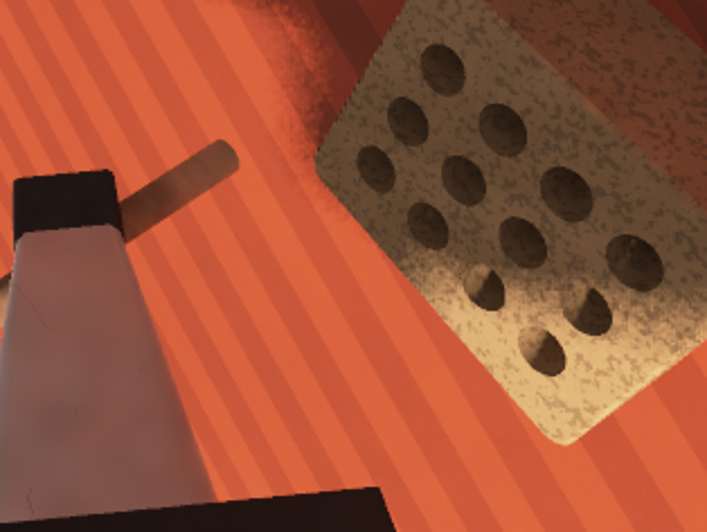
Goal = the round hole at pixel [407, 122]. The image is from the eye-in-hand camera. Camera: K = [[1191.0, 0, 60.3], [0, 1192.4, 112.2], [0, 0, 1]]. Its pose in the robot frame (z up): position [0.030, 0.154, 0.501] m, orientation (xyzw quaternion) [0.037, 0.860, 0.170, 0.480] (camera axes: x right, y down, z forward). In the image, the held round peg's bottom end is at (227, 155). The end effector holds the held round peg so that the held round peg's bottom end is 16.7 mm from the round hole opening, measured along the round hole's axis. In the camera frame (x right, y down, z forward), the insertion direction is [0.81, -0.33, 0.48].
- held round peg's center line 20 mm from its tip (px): (130, 218)
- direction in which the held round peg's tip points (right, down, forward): [0.79, -0.46, 0.40]
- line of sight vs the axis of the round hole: 47 degrees
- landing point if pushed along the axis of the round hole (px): (302, 120)

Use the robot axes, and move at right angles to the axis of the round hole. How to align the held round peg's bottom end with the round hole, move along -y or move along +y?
-y

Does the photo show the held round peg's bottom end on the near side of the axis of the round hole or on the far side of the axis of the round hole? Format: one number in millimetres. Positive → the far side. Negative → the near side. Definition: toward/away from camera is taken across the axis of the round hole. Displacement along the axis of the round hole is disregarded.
+21.7

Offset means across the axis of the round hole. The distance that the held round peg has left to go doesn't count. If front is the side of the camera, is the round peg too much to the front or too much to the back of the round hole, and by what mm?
Too much to the back, 21.7 mm.

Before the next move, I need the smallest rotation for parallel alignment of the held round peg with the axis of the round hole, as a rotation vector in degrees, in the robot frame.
[9, -2, 0]

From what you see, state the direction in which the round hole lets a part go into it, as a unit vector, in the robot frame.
[0.00, 0.00, -1.00]

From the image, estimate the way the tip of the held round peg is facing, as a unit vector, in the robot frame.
[-0.04, -0.15, -0.99]

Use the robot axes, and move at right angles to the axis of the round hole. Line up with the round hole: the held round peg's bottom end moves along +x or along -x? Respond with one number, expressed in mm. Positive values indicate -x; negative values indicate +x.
+22.7

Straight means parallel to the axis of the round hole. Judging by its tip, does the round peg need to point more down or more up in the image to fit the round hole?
down

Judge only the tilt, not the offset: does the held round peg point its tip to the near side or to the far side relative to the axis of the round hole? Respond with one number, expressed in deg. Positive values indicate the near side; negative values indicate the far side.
+6

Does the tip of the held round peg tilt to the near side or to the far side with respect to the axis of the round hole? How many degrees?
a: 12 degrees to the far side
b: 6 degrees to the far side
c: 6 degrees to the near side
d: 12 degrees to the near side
c
